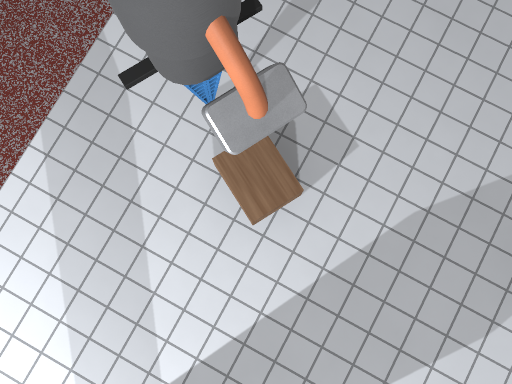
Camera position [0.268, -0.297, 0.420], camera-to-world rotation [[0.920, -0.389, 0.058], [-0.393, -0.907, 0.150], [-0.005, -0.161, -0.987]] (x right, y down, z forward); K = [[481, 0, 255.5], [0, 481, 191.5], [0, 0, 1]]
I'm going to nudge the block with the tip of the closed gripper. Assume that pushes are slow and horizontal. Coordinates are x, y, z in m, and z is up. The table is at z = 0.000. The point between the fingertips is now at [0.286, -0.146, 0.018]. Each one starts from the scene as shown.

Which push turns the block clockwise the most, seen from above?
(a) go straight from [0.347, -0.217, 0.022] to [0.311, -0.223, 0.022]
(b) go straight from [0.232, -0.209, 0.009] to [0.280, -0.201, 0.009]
(b)

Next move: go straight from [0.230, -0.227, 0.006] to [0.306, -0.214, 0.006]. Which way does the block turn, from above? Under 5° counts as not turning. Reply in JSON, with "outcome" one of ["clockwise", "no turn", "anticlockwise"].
{"outcome": "clockwise"}

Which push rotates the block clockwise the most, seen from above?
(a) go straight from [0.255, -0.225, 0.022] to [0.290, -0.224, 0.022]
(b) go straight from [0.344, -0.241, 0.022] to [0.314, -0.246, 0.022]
(b)

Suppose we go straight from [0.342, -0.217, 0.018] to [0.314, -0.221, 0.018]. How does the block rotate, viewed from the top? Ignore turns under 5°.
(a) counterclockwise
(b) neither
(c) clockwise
b

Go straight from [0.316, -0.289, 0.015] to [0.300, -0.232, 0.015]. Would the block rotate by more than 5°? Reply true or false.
false
